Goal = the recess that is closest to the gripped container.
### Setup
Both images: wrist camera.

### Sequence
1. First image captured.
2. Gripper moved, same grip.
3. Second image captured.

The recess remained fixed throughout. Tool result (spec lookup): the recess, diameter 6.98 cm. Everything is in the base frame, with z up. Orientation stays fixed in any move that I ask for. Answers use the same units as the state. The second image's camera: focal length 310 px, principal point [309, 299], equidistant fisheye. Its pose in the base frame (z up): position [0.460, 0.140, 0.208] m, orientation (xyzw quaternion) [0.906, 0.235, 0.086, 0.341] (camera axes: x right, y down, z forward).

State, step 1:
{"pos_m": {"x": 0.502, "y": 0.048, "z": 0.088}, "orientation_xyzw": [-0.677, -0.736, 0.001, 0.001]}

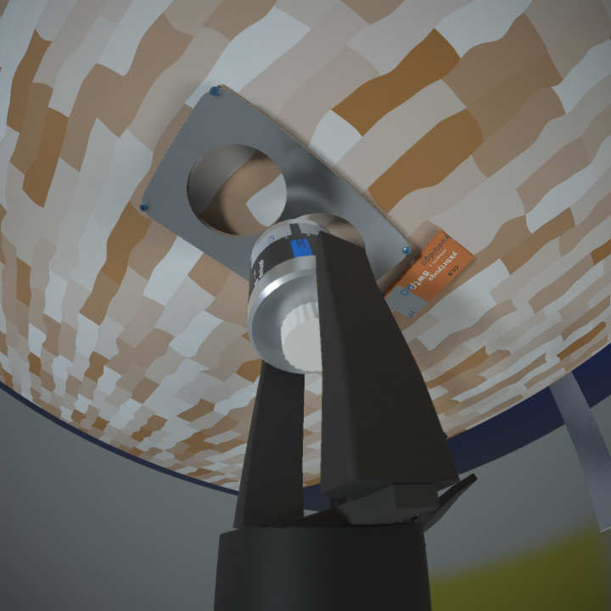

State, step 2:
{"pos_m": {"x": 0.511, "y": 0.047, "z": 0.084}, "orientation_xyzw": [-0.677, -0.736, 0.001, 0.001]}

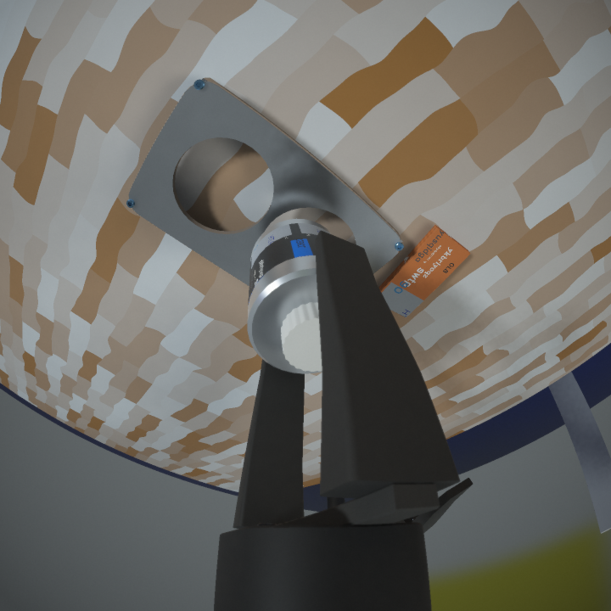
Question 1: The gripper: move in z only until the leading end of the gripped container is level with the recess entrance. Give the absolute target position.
{"x": 0.511, "y": 0.047, "z": 0.066}
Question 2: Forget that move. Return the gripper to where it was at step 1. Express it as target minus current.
{"x": -0.009, "y": 0.001, "z": 0.004}
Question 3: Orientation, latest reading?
[-0.677, -0.736, 0.001, 0.001]
